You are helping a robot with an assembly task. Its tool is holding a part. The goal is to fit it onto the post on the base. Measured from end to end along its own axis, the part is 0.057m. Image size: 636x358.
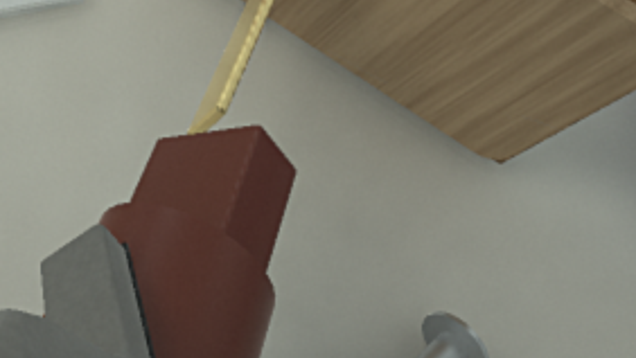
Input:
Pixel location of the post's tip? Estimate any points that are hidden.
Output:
(204, 126)

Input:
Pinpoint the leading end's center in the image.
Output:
(224, 153)

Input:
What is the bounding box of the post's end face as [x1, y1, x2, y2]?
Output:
[188, 110, 222, 140]

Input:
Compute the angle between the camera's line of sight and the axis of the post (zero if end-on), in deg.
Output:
54.2

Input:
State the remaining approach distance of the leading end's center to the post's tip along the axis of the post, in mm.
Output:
6.6 mm

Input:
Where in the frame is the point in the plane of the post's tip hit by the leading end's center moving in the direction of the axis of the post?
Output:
(240, 114)

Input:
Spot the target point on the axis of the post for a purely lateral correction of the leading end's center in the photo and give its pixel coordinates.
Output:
(188, 163)

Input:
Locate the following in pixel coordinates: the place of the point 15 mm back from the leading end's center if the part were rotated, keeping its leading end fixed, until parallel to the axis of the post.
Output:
(183, 253)

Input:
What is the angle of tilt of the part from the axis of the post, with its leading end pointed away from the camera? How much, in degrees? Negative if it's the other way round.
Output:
0.1

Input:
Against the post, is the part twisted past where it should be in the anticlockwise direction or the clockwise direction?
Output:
clockwise

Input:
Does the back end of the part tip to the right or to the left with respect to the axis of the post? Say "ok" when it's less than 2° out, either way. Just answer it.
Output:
ok

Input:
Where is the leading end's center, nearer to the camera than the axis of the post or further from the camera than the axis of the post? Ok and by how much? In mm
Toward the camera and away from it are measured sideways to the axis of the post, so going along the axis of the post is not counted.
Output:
5.8 mm nearer

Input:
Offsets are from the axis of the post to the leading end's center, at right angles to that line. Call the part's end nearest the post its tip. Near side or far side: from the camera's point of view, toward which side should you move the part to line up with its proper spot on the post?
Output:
Far side
